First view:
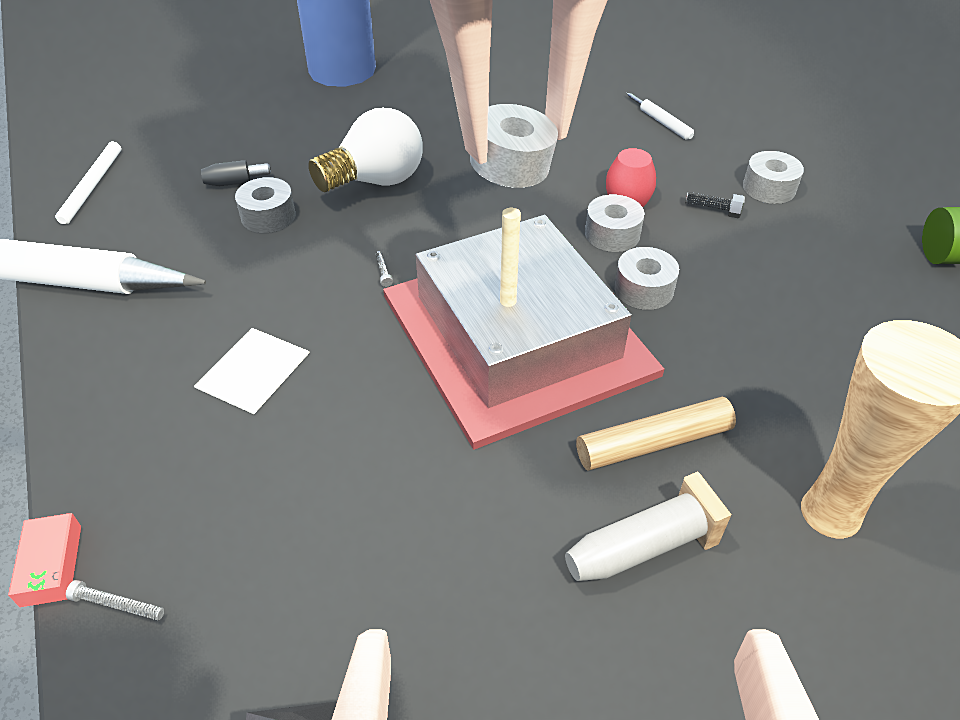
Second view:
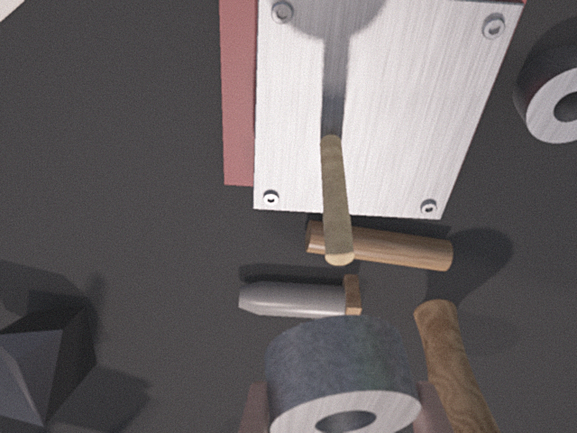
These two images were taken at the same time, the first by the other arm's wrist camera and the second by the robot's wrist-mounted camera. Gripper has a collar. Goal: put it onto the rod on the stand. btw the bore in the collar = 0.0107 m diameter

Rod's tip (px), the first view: x=511, y=213
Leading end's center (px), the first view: x=509, y=163
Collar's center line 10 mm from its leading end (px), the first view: x=515, y=136
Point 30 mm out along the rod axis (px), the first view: x=514, y=136
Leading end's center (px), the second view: x=332, y=349
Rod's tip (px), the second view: x=339, y=255
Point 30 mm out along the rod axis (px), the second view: x=350, y=385
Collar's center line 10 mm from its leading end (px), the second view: x=342, y=402
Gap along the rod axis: 21.8 mm
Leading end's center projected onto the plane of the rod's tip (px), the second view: x=327, y=261
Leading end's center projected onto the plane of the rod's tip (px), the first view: x=507, y=218

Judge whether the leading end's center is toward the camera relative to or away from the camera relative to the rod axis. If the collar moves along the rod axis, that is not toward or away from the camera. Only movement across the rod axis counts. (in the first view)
Toward

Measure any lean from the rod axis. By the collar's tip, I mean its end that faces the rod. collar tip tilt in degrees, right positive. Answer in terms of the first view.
-9

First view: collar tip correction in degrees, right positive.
9

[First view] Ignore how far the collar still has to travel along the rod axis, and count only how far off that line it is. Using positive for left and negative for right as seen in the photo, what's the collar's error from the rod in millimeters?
+1.3 mm
